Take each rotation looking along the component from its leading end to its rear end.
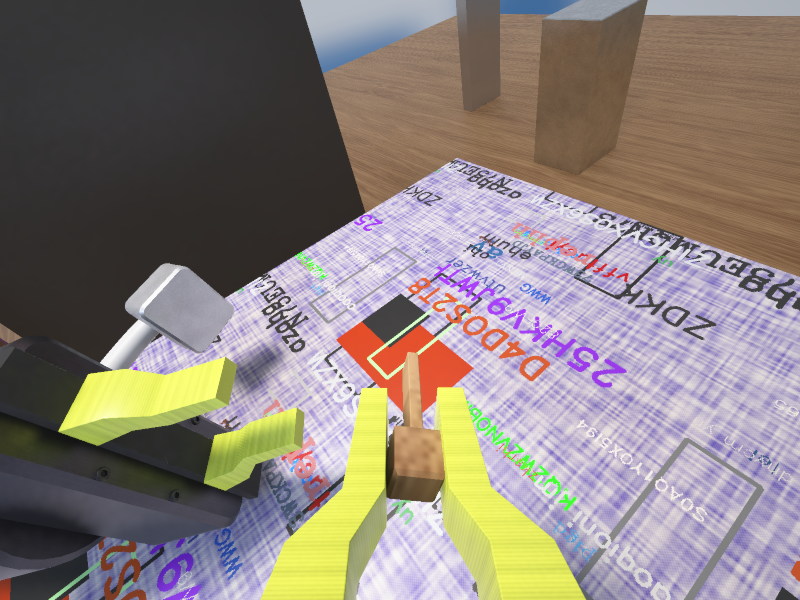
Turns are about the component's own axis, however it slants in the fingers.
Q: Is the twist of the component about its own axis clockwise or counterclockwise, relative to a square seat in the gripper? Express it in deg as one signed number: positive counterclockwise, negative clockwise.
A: 11
